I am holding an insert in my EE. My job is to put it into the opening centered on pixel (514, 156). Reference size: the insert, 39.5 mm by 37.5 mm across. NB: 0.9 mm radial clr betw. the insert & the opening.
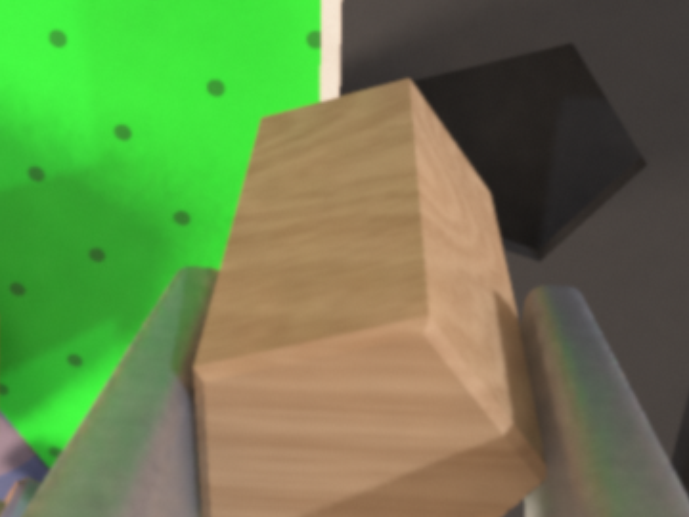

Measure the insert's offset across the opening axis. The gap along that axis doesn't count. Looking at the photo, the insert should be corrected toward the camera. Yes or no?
Yes
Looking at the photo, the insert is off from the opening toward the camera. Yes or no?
No
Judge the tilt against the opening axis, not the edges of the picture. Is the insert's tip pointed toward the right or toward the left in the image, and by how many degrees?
Toward the left, 3.1°
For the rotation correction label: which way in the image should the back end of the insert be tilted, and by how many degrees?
Left, 3.1°
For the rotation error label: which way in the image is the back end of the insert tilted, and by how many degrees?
Right, 3.1°
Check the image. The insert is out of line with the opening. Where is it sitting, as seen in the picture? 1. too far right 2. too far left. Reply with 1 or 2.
2
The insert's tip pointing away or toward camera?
away
